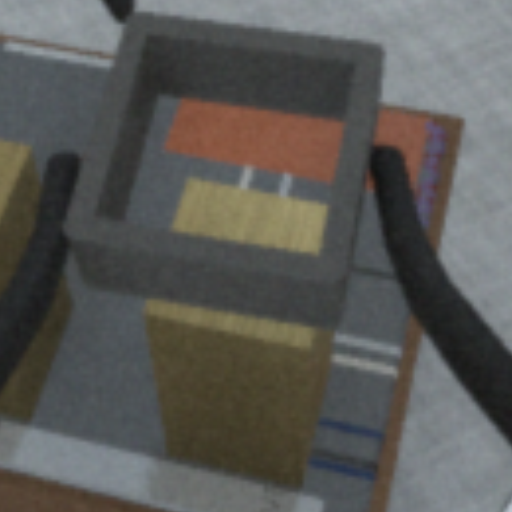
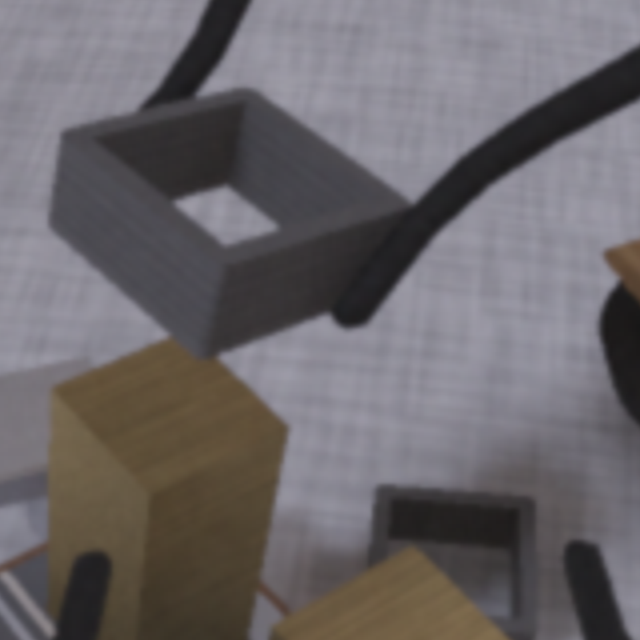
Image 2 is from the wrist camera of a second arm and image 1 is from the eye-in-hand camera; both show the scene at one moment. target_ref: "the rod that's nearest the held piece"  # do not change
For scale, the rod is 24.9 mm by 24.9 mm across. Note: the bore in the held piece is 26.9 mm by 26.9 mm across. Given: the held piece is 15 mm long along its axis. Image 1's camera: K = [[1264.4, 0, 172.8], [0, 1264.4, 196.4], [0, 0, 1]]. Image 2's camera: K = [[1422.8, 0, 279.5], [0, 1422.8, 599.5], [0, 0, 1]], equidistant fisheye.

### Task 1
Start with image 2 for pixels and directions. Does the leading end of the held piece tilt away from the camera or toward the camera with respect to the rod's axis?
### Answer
toward

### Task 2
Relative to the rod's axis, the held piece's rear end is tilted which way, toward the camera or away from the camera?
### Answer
away

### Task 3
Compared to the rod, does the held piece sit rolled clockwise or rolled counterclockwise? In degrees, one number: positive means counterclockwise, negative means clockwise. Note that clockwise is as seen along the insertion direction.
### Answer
3

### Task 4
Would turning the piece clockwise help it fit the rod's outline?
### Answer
Yes.

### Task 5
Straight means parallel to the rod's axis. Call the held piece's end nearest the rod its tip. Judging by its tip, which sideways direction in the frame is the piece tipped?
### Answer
Left

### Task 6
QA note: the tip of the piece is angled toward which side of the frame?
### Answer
Left

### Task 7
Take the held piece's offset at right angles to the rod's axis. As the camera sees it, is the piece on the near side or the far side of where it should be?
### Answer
the far side

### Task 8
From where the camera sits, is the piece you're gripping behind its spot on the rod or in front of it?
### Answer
Behind

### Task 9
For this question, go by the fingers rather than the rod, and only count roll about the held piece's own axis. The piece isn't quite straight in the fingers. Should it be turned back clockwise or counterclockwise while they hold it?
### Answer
It should be turned back counterclockwise, 13 degrees.

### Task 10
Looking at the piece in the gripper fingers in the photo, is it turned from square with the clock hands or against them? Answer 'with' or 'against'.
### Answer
with
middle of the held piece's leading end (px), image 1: (234, 194)
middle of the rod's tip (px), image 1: (246, 259)
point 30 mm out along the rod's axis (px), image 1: (242, 139)
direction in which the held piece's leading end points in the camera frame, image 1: [0.09, 0.47, 0.88]
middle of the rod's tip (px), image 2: (169, 406)
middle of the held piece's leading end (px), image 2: (215, 257)
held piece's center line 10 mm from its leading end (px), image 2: (230, 195)
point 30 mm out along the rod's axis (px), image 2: (188, 241)
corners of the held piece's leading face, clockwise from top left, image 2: (42, 224), (229, 170), (387, 293), (200, 364)
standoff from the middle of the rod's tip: 0.025 m
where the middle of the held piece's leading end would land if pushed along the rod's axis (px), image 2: (198, 392)
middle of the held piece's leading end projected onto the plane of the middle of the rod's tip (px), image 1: (238, 290)
